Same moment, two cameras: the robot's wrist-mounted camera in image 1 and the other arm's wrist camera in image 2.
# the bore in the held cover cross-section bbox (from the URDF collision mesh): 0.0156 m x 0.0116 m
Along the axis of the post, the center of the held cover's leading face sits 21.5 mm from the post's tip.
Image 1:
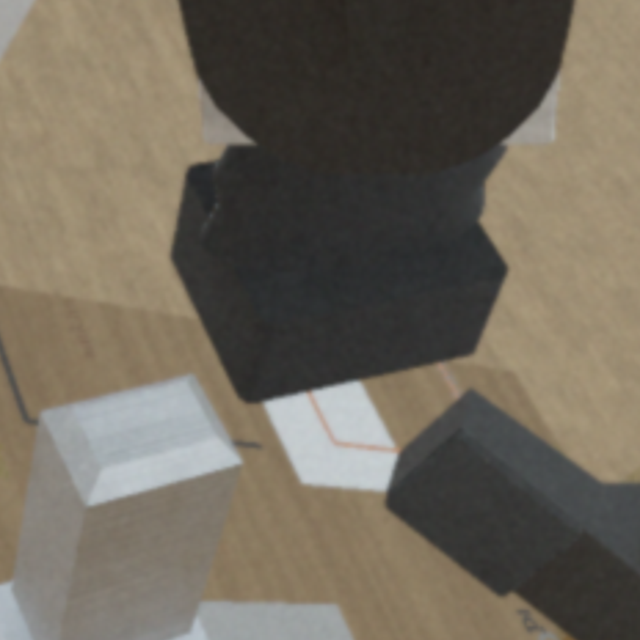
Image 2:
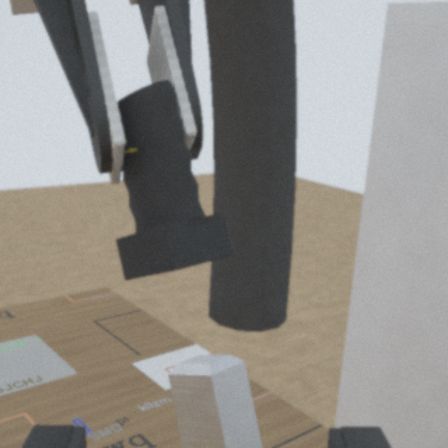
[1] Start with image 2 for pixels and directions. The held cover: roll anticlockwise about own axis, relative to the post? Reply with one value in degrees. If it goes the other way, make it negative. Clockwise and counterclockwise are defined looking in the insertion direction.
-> -3
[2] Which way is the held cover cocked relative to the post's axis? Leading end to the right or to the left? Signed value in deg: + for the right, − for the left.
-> +2
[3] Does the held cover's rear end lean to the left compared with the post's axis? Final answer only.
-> yes
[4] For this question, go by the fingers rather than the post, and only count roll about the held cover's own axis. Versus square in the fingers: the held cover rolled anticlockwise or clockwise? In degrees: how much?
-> anticlockwise, 26 degrees
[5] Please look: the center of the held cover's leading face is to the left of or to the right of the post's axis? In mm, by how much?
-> left, 1.4 mm
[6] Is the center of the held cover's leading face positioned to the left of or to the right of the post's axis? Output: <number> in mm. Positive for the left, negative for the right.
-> +1.4
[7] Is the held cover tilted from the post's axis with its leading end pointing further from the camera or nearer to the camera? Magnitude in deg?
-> nearer, 1 degree
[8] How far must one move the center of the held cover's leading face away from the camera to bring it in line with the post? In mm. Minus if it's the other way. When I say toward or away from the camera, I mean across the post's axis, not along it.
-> +11.2
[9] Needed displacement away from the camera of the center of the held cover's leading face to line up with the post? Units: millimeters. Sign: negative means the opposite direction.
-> +11.2
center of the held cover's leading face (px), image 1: (322, 303)
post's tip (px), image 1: (145, 423)
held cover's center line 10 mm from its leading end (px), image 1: (350, 211)
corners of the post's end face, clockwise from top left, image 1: (72, 408), (186, 380), (217, 437), (102, 468)
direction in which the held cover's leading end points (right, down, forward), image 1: [-0.23, 0.69, 0.69]
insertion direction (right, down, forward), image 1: [-0.25, 0.70, 0.67]
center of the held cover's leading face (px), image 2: (178, 268)
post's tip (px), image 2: (203, 359)
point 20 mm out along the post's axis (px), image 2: (185, 271)
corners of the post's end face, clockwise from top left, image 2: (178, 363), (198, 355), (230, 354), (209, 363)
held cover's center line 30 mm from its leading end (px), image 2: (146, 130)
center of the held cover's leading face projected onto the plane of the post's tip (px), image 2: (199, 370)
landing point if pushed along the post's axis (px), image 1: (267, 474)
